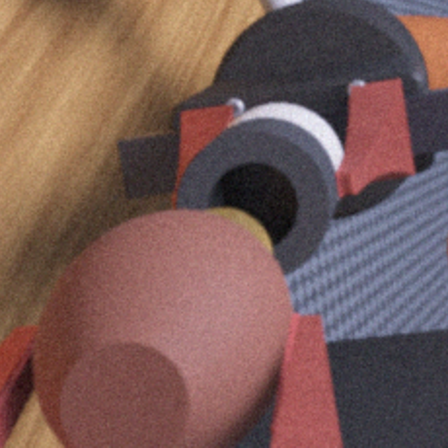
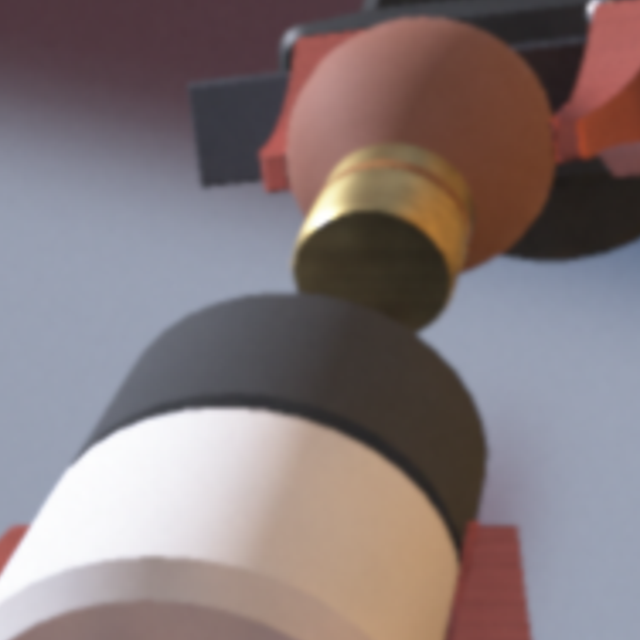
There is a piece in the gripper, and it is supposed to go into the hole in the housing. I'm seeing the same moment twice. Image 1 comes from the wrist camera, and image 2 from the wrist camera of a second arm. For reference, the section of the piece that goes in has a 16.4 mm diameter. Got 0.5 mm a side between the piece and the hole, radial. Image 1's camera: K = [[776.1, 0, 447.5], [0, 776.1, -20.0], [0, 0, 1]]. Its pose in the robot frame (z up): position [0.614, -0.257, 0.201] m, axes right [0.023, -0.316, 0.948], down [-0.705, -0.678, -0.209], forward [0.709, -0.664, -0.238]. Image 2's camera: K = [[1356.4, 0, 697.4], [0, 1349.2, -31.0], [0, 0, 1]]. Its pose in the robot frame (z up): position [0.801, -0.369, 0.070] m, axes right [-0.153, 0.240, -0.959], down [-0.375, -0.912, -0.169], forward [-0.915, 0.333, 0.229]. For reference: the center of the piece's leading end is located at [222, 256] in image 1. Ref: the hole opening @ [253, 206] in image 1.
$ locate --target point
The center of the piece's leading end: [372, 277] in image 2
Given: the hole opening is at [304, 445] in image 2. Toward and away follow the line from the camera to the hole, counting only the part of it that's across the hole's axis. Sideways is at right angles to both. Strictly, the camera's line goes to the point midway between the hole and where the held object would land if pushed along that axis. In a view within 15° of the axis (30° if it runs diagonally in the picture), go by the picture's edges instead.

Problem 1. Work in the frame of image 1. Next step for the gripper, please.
It's lined up and straight, so guide it straight in.
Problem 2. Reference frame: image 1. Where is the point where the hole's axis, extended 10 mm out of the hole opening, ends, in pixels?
[242, 223]
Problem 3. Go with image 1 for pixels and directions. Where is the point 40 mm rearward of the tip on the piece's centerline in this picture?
[132, 392]
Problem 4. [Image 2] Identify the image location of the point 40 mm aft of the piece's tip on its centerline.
[443, 99]
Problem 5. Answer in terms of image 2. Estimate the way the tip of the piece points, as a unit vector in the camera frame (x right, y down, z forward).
[0.00, 0.36, -0.93]
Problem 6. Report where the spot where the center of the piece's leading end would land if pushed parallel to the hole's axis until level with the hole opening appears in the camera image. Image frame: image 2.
[304, 449]
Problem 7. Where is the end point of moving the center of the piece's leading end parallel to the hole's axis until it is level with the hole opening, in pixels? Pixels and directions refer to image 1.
[254, 208]
